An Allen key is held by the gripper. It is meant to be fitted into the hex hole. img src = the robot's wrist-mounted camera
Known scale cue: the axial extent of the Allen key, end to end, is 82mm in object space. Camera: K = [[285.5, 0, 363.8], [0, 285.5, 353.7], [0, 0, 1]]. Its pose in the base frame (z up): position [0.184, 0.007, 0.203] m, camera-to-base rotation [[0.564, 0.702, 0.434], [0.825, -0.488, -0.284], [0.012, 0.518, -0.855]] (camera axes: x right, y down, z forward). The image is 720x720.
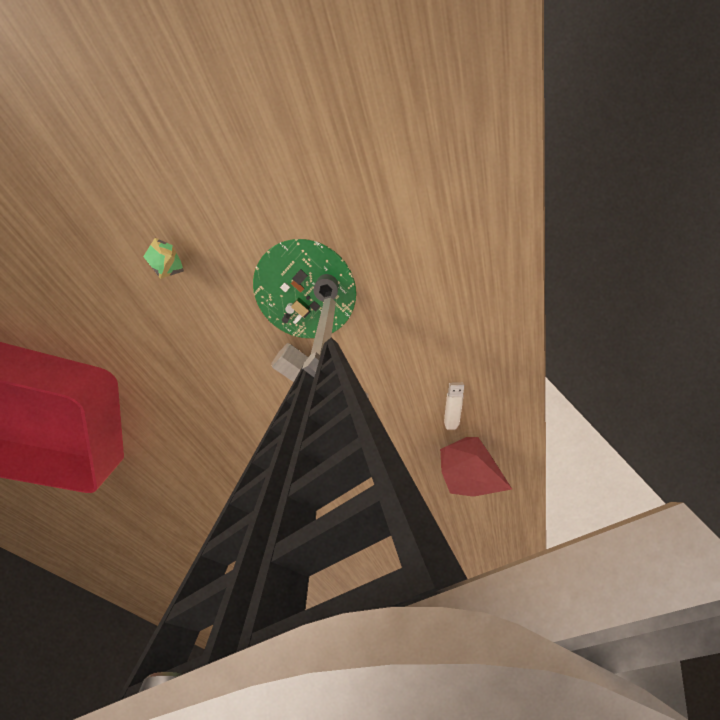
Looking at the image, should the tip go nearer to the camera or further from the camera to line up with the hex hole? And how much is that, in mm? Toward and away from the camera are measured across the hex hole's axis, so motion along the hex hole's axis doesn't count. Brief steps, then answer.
Tip at (329, 303), hex hole at (325, 290)
Gap along the axis ≈ 11.7 mm
Pushed straight in, it lands at (331, 297)
Its miss has a component of 4.6 px further from the camera
Scale that way ≈ 1.38 px/mm
Offset = 4.6 / 1.38 = 3.3 mm
Answer: 3.3 mm nearer
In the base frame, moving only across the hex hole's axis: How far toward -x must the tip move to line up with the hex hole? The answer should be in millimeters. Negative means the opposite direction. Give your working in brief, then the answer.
Move to the right ≈ -4.7 mm, along [0.80, 0.60, 0.00]
Move further from the camera ≈ -3.3 mm, along [0.60, -0.80, 0.00]
x: -4.7 × 0.8 + -3.3 × 0.6 = -5.7 mm
Answer: 5.7
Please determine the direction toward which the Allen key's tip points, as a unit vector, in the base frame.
[0.01, -0.04, -1.00]
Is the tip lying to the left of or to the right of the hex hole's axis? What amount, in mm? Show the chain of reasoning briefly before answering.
Tip at (329, 303), hex hole at (325, 290)
Gap along the axis ≈ 11.7 mm
Pushed straight in, it lands at (331, 297)
Its miss has a component of 7.0 px to the right
Scale that way ≈ 1.48 px/mm
Offset = 7.0 / 1.48 = 4.7 mm
Answer: 4.7 mm right
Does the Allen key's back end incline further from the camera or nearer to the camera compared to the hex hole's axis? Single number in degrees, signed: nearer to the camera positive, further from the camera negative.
2
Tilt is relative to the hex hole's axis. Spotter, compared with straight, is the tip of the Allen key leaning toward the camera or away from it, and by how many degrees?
Away from the camera, 2°
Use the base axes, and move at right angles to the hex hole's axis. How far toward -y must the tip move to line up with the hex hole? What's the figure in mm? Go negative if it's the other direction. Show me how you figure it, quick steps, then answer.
Move to the right ≈ -4.7 mm, along [0.80, 0.60, 0.00]
Move further from the camera ≈ -3.3 mm, along [0.60, -0.80, 0.00]
y: -4.7 × 0.6 + -3.3 × -0.8 = -0.2 mm
Answer: 0.2
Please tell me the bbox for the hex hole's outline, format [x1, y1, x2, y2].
[319, 284, 332, 297]
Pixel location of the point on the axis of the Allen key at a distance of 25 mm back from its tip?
(326, 318)
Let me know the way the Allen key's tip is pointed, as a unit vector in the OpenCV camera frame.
[-0.04, -0.49, 0.87]
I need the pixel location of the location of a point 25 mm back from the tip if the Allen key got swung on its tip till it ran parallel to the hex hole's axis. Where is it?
(325, 319)
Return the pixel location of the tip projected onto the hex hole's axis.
(323, 296)
